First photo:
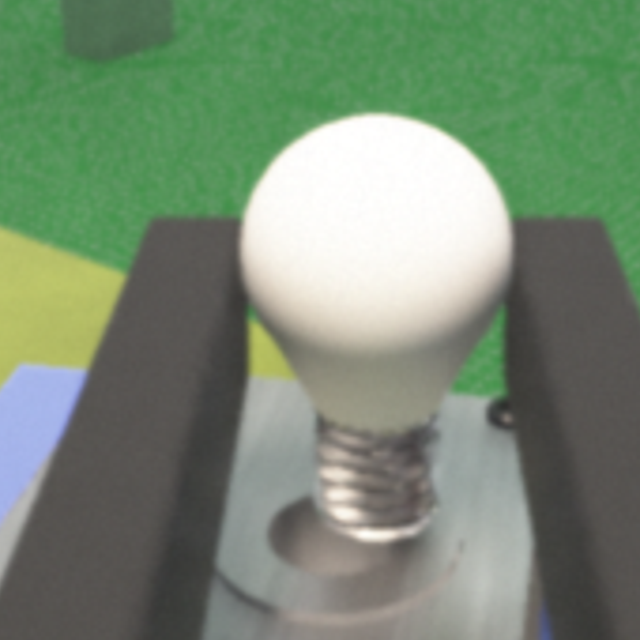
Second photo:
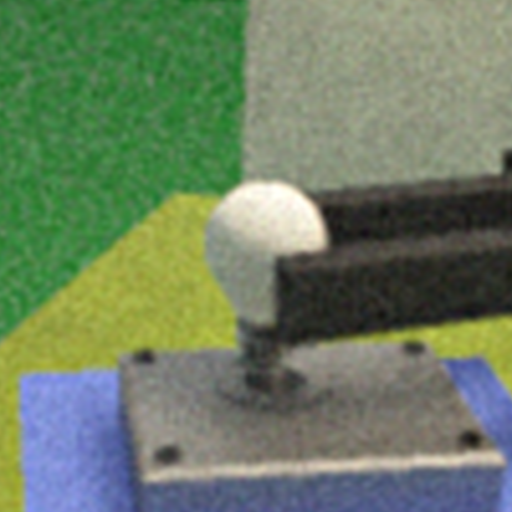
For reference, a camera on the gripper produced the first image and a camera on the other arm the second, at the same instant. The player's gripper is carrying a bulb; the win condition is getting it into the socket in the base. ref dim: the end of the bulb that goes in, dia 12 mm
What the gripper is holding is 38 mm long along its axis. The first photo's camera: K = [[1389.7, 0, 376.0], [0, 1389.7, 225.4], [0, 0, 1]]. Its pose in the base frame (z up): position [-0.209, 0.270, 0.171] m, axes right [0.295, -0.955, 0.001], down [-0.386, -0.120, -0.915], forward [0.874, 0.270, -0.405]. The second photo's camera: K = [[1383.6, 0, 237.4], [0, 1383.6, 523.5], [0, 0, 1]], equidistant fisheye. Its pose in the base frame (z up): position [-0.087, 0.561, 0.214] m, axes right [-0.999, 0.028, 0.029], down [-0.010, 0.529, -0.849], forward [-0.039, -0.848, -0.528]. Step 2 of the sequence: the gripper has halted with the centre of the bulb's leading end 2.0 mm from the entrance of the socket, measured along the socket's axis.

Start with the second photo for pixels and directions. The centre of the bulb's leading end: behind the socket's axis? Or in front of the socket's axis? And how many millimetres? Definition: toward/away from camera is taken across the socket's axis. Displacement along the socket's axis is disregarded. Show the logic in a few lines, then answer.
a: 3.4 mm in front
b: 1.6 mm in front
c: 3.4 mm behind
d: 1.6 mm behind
The second photo: bottom at x=264, y=363, socket at x=274, y=379
The first photo: bottom at x=376, y=508, socket at x=335, y=531
Let g be the gap along the axis, d the offset away from the second photo's camera, and s the offset to the right in the second photo
s ≈ -2.3 mm
In the second photo it looks 3.3 mm out along the axis: 0.9 g + 0.44 d = 3.3
In the first photo it looks 4.0 mm across the axis (right is positive): 0.92 d - 0.39 s = 4.0
Solving: g = 2.0 mm, d = 3.4 mm
Final answer: c
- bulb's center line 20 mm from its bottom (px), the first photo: x=376, y=319
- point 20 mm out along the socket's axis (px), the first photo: x=332, y=347
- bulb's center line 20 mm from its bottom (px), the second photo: x=264, y=273
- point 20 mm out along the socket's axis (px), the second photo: x=278, y=289
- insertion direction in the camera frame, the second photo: [-0.03, 0.85, 0.53]
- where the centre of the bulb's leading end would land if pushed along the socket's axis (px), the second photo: x=263, y=372
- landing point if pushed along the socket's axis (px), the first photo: x=376, y=525
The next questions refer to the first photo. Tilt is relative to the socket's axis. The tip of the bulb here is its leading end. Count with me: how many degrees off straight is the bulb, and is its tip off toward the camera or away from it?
2 degrees, toward the camera.
